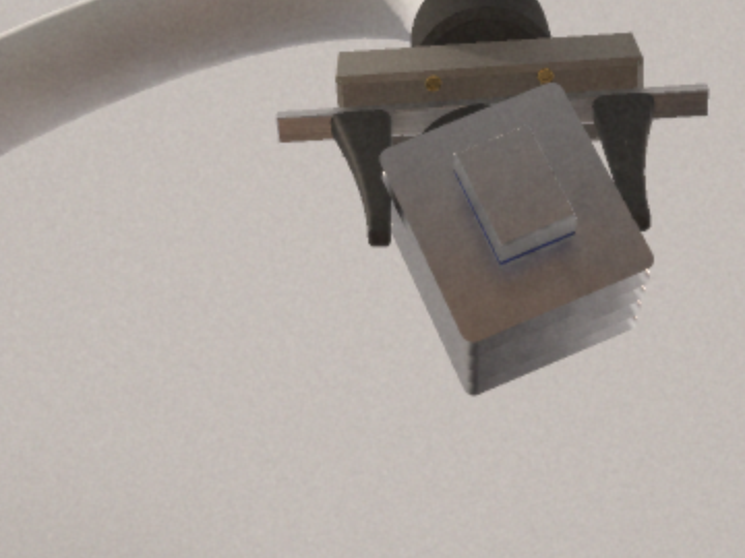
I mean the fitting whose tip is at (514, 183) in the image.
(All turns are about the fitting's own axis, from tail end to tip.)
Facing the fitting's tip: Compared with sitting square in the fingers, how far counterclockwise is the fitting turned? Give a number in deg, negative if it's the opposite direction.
20.5

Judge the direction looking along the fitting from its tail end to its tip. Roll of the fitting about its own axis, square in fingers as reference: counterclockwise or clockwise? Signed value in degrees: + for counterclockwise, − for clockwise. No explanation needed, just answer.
-20.5
